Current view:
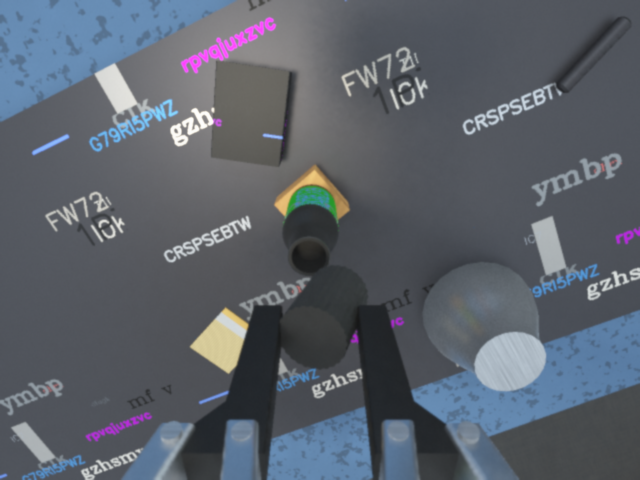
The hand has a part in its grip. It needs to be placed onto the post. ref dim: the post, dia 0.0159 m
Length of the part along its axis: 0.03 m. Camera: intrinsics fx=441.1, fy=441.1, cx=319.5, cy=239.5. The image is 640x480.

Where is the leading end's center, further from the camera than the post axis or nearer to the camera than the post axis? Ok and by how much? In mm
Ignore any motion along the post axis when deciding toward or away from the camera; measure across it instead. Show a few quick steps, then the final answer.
Leading end at (338, 292), post at (309, 257)
Gap along the axis ≈ 12.5 mm
Pushed straight on, it lands at (336, 277)
Its miss has a component of 20.9 px further from the camera
Scale that way ≈ 2.44 px/mm
Offset = 20.9 / 2.44 = 8.6 mm
So: Further, 8.6 mm
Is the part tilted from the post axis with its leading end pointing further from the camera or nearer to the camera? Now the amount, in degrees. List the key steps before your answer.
Leading end at (338, 292)
20 mm back along its center line: (321, 321)
If it were straight, that would be at (340, 322)
The difference has a component of 0.2 px further from the camera
At about 2.81 px/mm, that's 0.2 / 2.81 = 0.1 mm
Its back end leans asin(0.1 / 20) = 0° that way
So: 0°
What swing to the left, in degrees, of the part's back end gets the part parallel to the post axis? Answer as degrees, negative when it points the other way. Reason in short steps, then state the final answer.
Leading end at (338, 292)
20 mm back along its center line: (321, 321)
If it were straight, that would be at (340, 322)
The difference has a component of 19.2 px to the left
At about 3.23 px/mm, that's 19.2 / 3.23 = 5.9 mm
Its back end leans asin(5.9 / 20) = 17° that way, so its leading end points to the right
So: -17
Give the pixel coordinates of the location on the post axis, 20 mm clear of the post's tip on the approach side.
(307, 280)
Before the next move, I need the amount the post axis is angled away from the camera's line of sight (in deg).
23°
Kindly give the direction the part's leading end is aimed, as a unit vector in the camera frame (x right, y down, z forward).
[0.30, -0.34, 0.89]
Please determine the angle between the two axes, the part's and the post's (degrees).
17°
